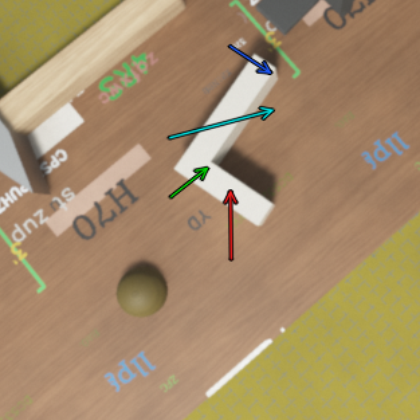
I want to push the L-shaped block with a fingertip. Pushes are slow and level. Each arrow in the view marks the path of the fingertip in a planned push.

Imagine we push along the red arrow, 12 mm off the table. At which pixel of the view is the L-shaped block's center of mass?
(231, 146)

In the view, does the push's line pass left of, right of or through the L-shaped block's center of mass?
Through it

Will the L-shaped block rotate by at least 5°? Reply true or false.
false
